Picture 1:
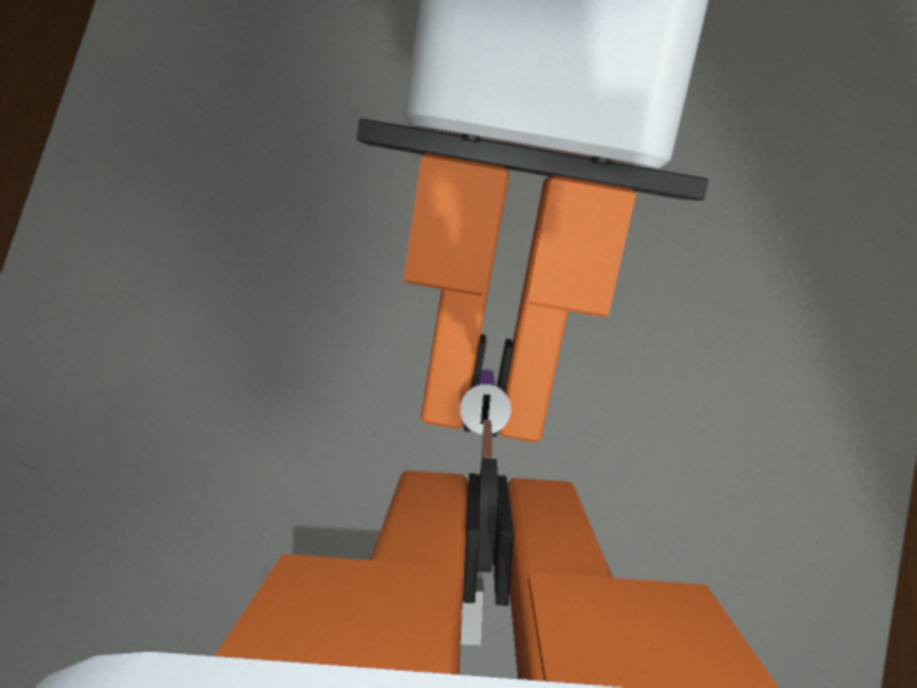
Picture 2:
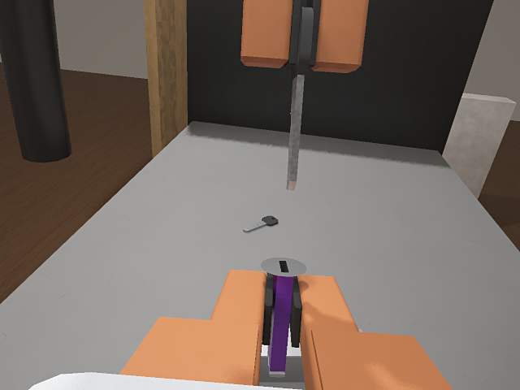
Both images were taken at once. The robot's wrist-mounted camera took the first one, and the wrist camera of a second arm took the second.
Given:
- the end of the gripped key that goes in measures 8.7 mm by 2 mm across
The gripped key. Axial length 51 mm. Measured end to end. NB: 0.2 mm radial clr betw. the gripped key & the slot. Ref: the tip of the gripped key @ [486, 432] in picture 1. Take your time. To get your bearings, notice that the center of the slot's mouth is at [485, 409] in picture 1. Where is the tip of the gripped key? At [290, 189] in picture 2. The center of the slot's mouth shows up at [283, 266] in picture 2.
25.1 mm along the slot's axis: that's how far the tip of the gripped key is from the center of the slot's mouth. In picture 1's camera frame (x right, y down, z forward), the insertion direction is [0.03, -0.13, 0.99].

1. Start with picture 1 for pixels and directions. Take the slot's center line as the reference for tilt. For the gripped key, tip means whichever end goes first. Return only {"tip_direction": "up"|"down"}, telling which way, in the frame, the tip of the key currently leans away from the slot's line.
{"tip_direction": "up"}

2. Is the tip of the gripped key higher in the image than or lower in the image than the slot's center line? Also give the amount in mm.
0.0 mm

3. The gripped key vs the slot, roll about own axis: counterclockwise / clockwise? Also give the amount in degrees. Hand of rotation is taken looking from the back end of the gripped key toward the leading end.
counterclockwise, 1°

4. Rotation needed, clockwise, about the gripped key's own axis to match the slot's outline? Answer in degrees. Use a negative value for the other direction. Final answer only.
1
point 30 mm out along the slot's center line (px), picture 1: [486, 437]
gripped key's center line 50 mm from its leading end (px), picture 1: [486, 534]
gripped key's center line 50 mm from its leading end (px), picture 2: [302, 18]
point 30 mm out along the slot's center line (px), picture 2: [291, 174]
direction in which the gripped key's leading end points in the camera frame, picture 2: [-0.06, 0.99, 0.11]
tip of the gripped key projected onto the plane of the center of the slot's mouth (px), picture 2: [283, 266]
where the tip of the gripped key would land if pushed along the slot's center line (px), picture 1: [485, 409]

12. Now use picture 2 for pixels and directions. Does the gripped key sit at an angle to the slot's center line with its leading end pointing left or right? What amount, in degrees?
right, 1°
